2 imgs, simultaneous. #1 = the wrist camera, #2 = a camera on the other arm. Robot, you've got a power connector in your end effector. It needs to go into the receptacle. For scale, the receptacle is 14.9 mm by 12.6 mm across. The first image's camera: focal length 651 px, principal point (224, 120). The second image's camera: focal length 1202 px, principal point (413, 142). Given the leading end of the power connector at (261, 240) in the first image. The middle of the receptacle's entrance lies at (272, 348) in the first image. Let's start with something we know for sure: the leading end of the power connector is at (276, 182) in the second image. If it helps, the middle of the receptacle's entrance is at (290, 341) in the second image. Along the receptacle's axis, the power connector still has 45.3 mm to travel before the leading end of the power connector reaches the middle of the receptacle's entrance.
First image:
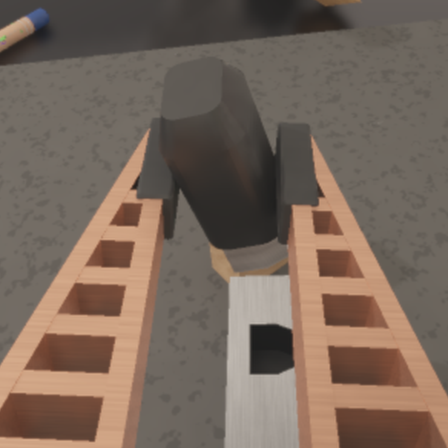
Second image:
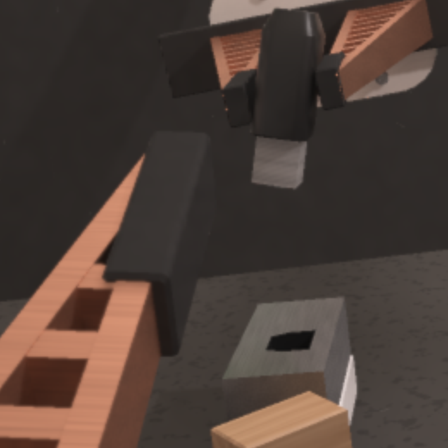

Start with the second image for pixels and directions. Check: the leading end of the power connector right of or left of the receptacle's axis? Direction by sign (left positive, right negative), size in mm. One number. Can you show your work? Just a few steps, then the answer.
Tip at (276, 182), receptacle at (290, 341)
Gap along the axis ≈ 45.3 mm
Pushed straight in, it lands at (296, 338)
Its miss has a component of 5.9 px right
Scale that way ≈ 3.59 px/mm
Offset = 5.9 / 3.59 = 1.6 mm
Answer: -1.6

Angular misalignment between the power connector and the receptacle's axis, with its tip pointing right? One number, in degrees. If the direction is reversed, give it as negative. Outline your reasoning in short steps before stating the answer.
Tip at (276, 182)
30 mm back along its center line: (289, 73)
If it were straight, that would be at (263, 74)
The difference has a component of 26.1 px right
At about 3.73 px/mm, that's 26.1 / 3.73 = 7.0 mm
Its top leans asin(7.0 / 30) = 13° that way, so its tip points left
Answer: -13

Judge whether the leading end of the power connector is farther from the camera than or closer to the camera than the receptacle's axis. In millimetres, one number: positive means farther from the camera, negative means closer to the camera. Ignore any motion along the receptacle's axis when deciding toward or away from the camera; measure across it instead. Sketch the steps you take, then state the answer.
The second image: tip at (276, 182), receptacle at (290, 341)
The first image: tip at (261, 240), receptacle at (272, 348)
Let g be the gap along the axis, d the offset away from the second image's camera, and s the offset to the right in the second image
s ≈ 1.6 mm
In the second image it looks 43.0 mm out along the axis: 0.94 g + 0.35 d = 43.0
In the first image it looks 22.3 mm out along the axis: 0.53 g - 0.84 d - 0.14 s = 22.3
Solving: g = 45.1 mm, d = 1.7 mm
Answer: 1.7

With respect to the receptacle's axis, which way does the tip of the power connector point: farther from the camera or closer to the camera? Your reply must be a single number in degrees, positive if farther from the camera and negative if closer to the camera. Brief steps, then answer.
If it were straight, the power connector would be seen about 77° from end-on
It's seen about 81° from end-on
Its top leans 81 - 77 = 4° farther from the camera, so its tip points closer to the camera
Answer: -4

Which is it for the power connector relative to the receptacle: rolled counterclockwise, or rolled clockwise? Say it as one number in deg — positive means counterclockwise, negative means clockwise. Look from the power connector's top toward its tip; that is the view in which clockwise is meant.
0

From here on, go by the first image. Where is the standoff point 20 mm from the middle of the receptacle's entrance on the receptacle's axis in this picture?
(270, 302)

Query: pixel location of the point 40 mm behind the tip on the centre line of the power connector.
(205, 115)

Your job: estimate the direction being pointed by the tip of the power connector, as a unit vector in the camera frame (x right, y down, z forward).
[0.29, 0.68, 0.67]

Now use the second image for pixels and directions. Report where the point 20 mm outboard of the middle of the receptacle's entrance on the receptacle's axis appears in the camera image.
(281, 273)

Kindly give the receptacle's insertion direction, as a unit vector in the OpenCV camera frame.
[0.10, 0.97, 0.20]

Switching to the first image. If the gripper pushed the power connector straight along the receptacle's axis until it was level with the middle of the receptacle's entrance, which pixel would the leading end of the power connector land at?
(267, 354)
